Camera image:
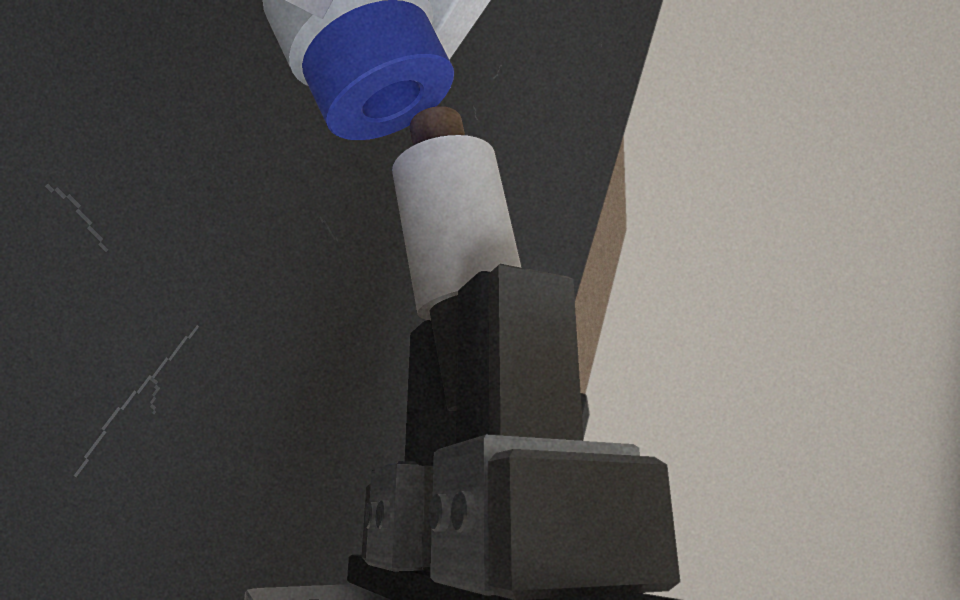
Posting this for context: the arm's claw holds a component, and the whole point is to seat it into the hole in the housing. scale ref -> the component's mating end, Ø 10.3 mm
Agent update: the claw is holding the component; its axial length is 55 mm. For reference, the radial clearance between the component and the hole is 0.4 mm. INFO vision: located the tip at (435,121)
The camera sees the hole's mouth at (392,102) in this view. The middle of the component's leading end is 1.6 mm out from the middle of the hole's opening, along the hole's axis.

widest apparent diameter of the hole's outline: 63 px
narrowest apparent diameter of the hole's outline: 30 px
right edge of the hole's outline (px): (420,87)
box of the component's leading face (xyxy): [410, 106, 459, 136]
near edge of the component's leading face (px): (430,107)
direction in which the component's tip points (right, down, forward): [-0.20, -0.94, 0.27]
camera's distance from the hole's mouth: 10.8 cm
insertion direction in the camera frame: [-0.44, -0.89, 0.10]
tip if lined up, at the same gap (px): (396,110)
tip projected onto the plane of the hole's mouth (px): (431,114)
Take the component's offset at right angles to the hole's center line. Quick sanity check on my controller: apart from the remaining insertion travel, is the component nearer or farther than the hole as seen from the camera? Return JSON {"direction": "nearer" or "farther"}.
{"direction": "farther"}
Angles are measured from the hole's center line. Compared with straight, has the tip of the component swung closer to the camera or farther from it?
farther
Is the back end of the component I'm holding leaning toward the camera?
Yes.
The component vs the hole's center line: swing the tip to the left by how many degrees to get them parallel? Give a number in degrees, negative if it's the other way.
13
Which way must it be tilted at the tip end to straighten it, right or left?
left
